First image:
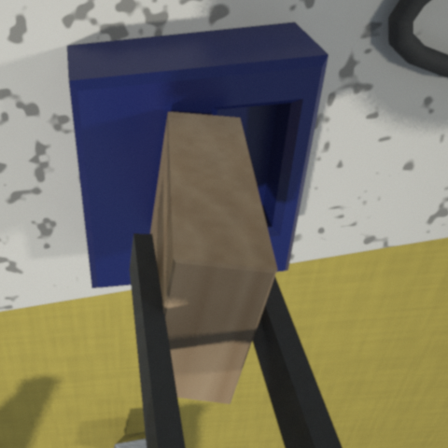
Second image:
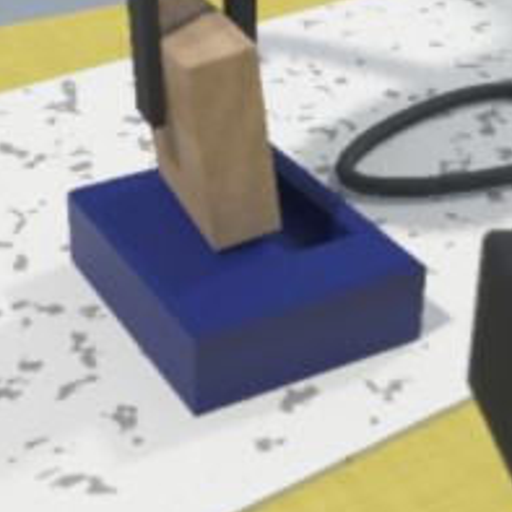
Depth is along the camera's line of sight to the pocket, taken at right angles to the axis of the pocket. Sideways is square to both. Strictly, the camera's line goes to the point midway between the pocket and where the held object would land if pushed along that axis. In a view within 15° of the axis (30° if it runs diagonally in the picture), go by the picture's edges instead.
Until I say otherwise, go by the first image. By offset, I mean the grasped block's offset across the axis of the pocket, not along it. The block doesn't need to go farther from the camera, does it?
Yes, it does.

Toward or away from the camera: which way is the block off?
Toward the camera

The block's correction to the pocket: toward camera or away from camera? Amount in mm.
Away from camera, 9.2 mm.

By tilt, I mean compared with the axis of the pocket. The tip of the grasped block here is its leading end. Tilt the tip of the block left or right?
Left

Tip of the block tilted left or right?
Right

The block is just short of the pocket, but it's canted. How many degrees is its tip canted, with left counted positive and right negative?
-8°

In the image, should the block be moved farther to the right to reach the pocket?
Yes

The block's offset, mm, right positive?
-14.3 mm

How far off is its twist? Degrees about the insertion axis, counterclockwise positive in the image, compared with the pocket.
-7
